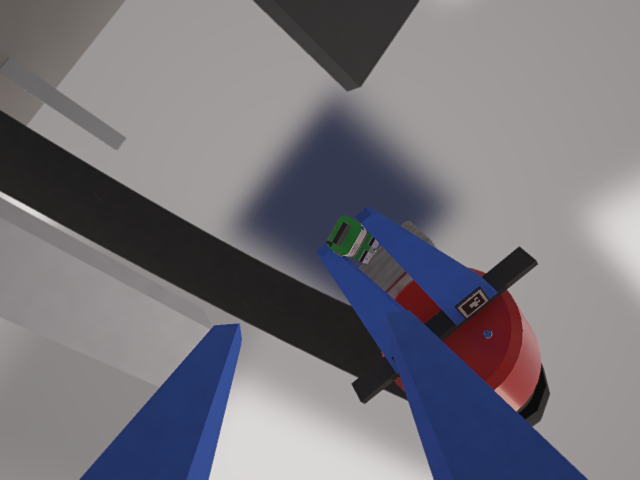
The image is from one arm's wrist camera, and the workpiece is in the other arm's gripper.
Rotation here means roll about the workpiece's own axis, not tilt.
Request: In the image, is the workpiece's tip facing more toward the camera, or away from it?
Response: toward
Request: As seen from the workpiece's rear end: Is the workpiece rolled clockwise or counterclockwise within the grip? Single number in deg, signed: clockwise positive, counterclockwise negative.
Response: 20
